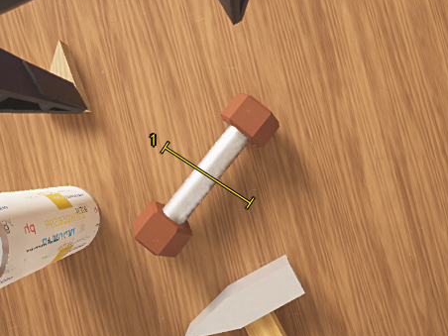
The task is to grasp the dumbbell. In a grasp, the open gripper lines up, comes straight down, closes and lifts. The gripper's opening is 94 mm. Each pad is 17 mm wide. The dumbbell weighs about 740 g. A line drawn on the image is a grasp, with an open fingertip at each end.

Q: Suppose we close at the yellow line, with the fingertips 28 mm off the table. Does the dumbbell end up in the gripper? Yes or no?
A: No
